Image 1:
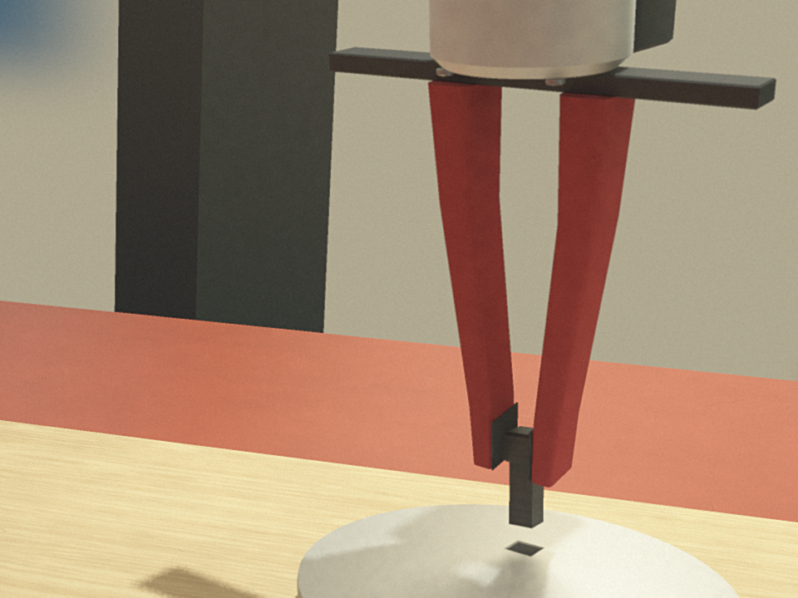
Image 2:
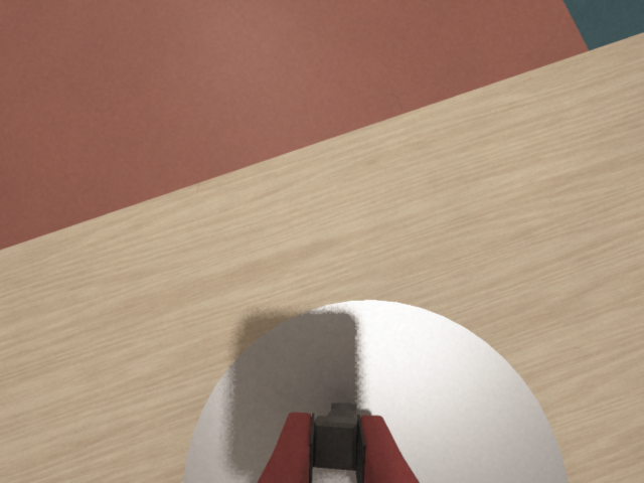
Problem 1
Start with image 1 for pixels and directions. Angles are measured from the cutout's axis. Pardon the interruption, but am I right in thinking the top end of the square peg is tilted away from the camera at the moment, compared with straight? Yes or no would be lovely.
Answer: Yes
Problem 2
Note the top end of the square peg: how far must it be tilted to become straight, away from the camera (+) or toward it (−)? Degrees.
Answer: -3°
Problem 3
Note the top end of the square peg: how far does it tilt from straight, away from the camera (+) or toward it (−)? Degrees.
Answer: 3°
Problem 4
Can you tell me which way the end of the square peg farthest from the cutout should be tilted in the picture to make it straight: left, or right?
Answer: Right
